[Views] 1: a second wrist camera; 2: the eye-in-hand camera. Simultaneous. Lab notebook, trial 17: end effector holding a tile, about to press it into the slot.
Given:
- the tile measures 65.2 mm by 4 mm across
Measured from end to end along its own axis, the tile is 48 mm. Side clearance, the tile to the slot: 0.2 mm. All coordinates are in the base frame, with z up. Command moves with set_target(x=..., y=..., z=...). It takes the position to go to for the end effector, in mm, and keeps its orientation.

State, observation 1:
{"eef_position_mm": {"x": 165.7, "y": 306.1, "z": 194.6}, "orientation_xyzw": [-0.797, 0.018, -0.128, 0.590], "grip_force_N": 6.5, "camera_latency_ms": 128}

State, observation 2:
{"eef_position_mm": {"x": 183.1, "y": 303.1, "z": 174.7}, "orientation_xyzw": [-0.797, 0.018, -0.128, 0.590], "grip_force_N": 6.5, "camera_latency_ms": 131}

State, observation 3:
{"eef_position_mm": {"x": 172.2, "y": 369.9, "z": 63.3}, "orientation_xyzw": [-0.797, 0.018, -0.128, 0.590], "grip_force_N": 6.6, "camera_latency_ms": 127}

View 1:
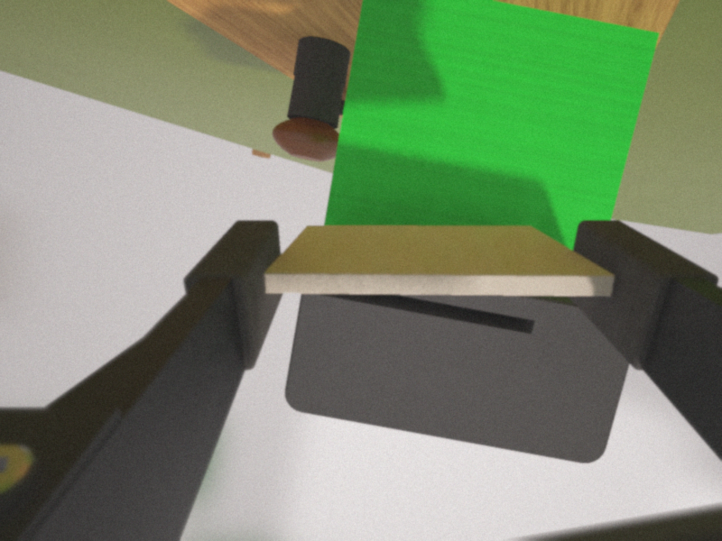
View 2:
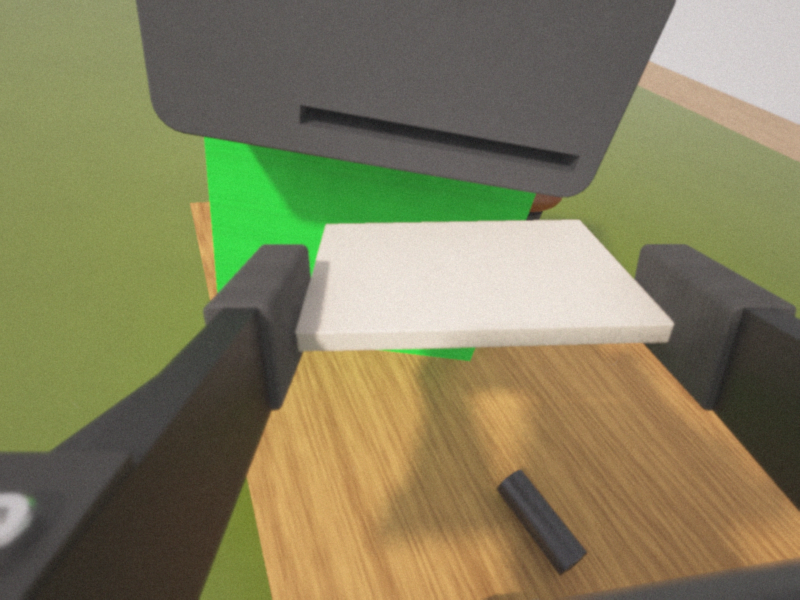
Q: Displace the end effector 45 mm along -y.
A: set_target(x=172.2, y=324.9, z=63.3)

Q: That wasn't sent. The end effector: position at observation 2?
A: {"x": 183.1, "y": 303.1, "z": 174.7}
